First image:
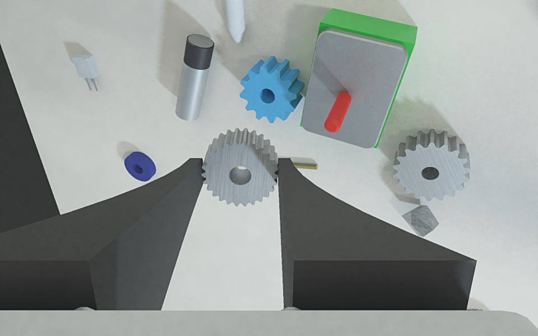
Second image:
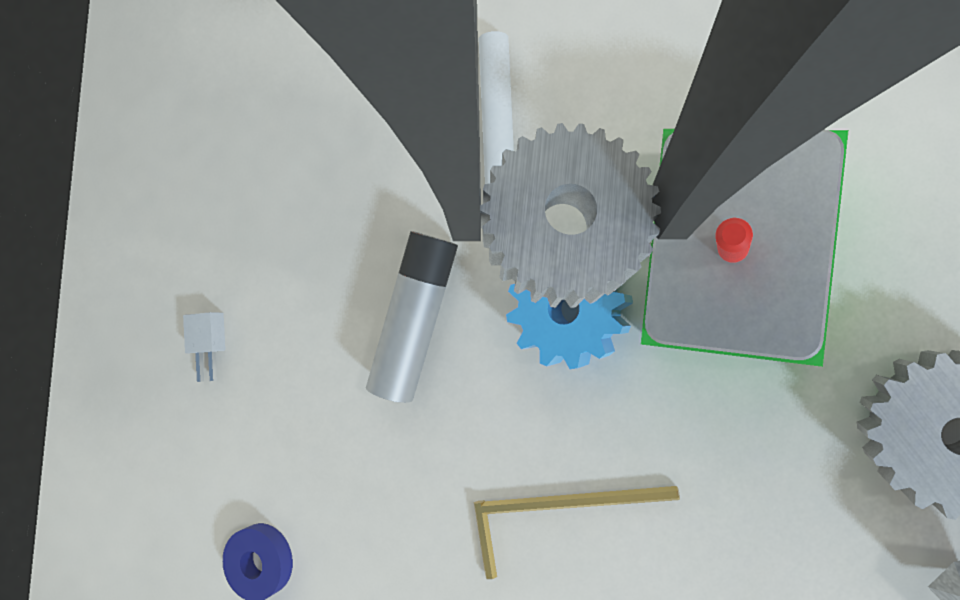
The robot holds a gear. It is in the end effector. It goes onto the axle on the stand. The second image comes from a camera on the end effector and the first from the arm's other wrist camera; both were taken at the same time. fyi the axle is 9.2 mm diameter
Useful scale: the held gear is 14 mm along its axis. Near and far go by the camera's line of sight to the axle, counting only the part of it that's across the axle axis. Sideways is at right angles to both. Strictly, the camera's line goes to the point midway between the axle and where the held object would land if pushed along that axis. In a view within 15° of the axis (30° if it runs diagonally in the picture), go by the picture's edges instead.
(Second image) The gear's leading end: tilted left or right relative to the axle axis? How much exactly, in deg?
Left, 20 deg
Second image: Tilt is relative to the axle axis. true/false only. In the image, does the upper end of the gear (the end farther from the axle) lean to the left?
false
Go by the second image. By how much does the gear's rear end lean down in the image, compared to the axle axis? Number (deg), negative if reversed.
-7
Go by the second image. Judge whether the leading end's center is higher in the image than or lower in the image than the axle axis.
Lower
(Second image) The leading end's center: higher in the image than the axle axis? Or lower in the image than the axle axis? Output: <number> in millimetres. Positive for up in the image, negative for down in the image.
-2
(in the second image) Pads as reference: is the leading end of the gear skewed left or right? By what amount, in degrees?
0 deg
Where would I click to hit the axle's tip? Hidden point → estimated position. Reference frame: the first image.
(331, 127)
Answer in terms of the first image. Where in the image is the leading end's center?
(242, 160)
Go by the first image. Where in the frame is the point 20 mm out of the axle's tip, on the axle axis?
(323, 146)
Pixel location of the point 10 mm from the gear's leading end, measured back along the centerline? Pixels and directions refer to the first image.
(240, 171)
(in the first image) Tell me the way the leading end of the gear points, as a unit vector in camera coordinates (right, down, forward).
[0.00, -0.52, 0.86]
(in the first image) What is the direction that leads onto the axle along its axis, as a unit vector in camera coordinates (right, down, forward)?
[0.35, -0.57, 0.75]
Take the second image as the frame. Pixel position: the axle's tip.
(734, 234)
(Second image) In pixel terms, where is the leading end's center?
(562, 226)
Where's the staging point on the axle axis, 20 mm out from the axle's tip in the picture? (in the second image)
(734, 224)
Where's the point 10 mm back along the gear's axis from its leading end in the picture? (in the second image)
(568, 214)
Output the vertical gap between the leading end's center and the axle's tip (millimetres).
43 mm
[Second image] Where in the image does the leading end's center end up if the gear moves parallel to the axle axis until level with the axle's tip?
(599, 246)
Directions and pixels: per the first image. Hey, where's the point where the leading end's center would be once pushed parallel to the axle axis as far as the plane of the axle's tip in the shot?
(271, 118)
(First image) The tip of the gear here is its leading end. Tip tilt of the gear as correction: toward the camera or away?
As correction, the tip should be tilted 14° toward the camera.
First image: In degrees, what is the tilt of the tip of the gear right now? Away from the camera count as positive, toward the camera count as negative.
+14°
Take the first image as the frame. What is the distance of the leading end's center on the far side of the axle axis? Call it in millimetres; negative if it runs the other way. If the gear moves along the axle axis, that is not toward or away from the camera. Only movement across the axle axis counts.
15
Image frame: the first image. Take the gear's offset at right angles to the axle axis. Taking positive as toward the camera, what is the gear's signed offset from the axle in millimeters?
-15 mm
